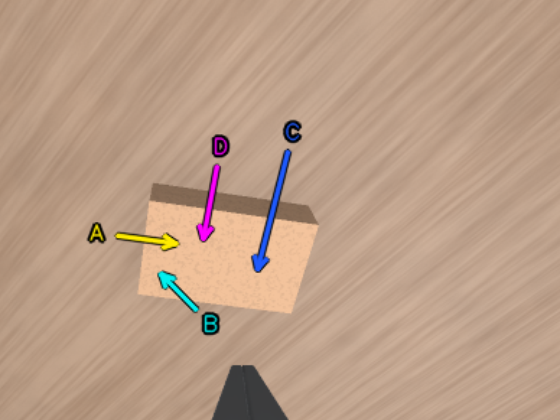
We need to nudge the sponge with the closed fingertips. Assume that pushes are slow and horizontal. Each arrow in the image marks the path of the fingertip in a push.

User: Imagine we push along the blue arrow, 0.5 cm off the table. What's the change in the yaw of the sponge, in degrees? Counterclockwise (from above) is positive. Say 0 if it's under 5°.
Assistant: -40
